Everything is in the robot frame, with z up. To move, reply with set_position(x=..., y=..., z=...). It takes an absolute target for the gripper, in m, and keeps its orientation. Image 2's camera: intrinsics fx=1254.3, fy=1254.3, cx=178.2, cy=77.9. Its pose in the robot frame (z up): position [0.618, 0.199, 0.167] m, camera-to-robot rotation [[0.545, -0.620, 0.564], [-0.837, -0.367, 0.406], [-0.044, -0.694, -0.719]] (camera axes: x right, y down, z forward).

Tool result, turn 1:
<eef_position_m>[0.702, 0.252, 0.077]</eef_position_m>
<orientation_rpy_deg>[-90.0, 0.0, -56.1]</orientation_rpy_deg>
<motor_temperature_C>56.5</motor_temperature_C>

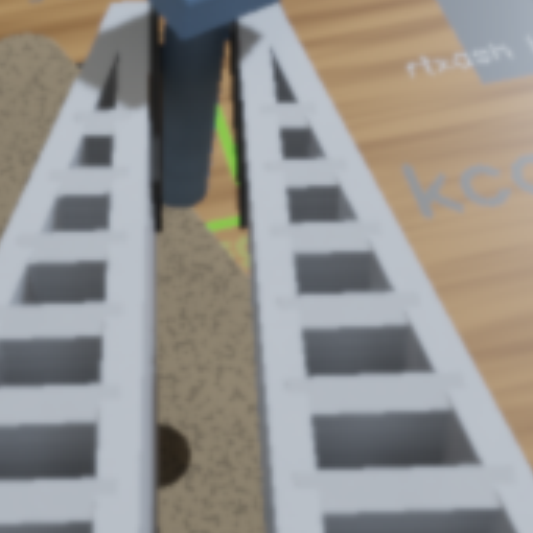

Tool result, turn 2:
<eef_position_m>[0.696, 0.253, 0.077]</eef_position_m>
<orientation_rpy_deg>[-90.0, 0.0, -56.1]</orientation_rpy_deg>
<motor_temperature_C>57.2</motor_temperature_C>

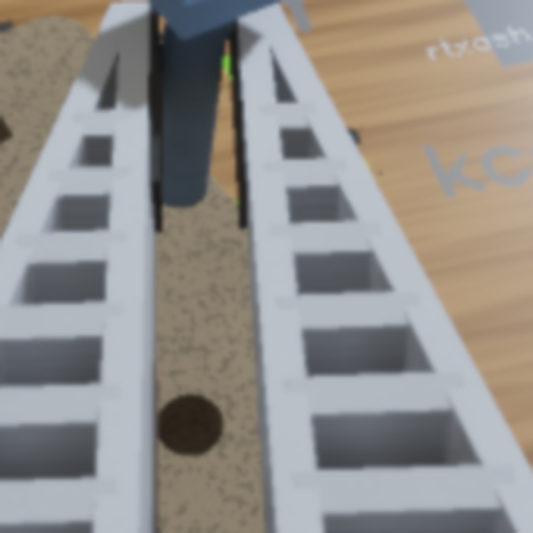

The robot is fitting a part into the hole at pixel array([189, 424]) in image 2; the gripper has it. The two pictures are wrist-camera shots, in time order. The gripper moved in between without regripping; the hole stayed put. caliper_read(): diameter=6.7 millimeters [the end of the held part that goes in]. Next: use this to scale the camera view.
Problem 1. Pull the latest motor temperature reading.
57.2 C
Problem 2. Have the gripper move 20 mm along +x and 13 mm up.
set_position(x=0.716, y=0.253, z=0.090)
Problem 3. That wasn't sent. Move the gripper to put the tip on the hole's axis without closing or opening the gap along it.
set_position(x=0.686, y=0.246, z=0.077)
